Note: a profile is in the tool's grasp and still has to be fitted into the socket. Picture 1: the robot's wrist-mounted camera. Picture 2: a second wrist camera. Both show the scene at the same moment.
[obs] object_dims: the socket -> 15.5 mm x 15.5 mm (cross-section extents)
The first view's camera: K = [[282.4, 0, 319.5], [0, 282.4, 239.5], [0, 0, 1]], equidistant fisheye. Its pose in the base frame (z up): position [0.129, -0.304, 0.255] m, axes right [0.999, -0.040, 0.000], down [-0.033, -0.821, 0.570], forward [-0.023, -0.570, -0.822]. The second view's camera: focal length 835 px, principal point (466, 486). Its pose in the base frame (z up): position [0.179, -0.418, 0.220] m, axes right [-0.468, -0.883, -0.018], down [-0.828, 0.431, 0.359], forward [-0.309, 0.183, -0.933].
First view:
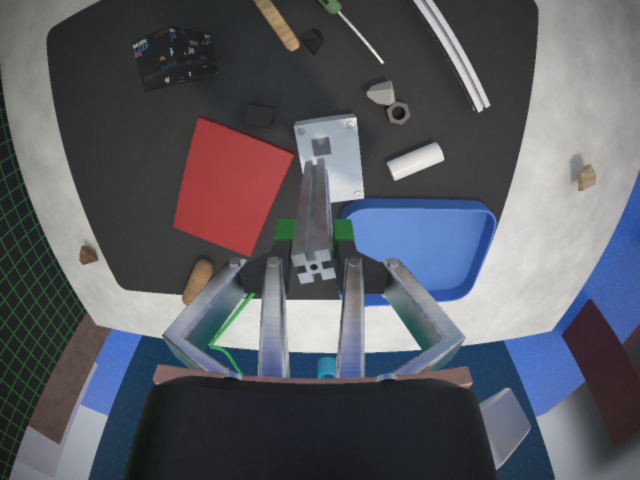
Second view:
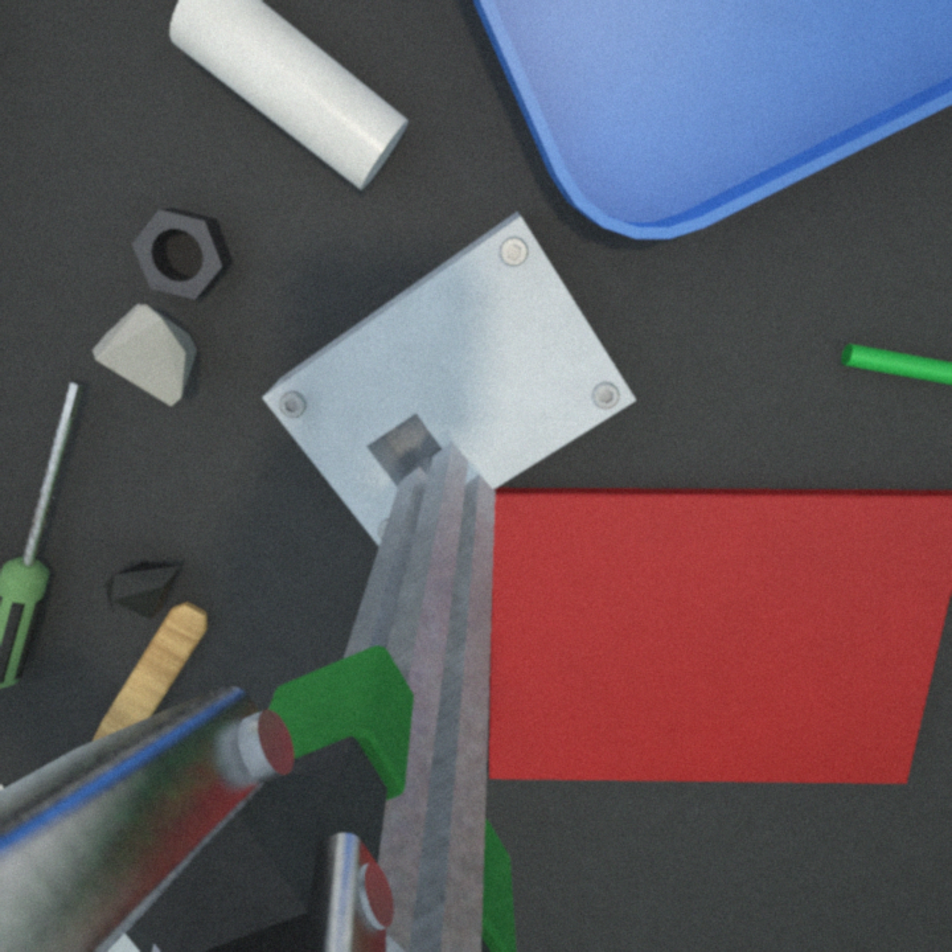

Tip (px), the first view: (316, 168)
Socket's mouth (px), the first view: (321, 146)
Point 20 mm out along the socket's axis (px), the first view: (321, 153)
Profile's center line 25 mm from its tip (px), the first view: (316, 179)
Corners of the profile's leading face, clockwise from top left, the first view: (305, 161), (324, 157), (328, 175), (309, 179)
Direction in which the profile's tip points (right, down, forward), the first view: [0.00, -0.55, 0.84]
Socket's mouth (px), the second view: (409, 454)
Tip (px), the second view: (447, 486)
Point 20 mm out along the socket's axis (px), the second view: (401, 482)
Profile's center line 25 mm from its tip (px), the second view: (439, 534)
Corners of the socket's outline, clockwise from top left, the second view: (365, 446), (416, 413), (451, 462), (402, 494)
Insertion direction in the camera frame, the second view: [0.02, -0.36, 0.93]
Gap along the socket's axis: 26 mm
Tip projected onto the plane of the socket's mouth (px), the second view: (451, 449)
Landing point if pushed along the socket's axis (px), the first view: (317, 158)
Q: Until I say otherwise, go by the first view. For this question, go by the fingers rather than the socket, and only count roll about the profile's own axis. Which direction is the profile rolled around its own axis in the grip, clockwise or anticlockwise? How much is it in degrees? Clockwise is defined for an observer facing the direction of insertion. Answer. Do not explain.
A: Anticlockwise, 13 deg
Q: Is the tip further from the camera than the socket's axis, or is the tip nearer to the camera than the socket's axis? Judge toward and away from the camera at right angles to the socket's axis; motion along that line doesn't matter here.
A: Further
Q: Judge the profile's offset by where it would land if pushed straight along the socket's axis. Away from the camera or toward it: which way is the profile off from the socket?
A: away
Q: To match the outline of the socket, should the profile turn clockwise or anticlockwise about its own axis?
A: Clockwise
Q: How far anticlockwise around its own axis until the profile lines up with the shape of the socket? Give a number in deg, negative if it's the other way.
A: -5
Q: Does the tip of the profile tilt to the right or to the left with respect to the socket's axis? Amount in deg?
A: 0 deg
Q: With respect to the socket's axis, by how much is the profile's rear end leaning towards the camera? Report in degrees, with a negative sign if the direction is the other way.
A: +2
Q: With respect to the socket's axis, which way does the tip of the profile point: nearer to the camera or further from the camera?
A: Further
